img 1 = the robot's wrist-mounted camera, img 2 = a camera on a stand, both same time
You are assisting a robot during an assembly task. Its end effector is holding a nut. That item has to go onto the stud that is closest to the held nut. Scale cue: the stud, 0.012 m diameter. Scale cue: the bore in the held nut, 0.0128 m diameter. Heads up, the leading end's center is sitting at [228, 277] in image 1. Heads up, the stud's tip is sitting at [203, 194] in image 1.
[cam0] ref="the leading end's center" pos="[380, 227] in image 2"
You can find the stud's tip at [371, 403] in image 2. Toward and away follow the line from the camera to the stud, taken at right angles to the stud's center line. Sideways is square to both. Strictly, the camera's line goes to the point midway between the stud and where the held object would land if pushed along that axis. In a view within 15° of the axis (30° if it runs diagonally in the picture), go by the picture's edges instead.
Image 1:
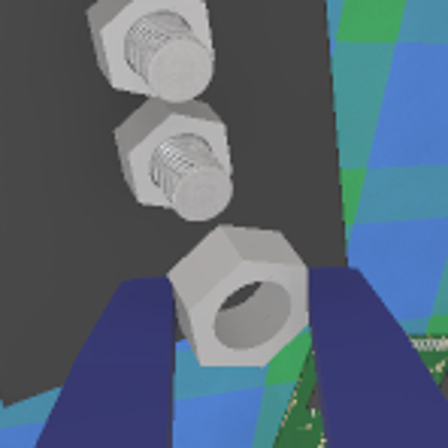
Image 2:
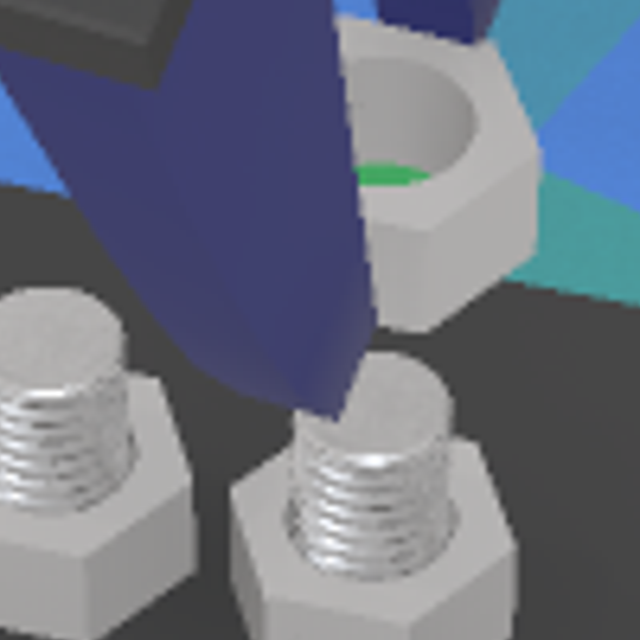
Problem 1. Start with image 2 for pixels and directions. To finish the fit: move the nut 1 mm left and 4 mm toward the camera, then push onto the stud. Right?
Not yet. That move goes the wrong way. Move the nut 1 mm left and 4 mm away from the camera. Then guide it straight on.
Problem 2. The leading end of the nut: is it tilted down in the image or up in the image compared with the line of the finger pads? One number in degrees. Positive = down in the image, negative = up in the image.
20.1
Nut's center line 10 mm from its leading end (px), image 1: [252, 315]
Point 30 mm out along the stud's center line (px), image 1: [269, 289]
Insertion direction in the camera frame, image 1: [-0.41, -0.45, 0.80]
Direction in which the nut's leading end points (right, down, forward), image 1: [-0.41, -0.46, 0.79]
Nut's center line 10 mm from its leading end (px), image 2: [382, 123]
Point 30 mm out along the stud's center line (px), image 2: [372, 102]
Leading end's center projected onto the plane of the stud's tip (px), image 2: [379, 445]
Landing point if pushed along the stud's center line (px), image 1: [184, 209]
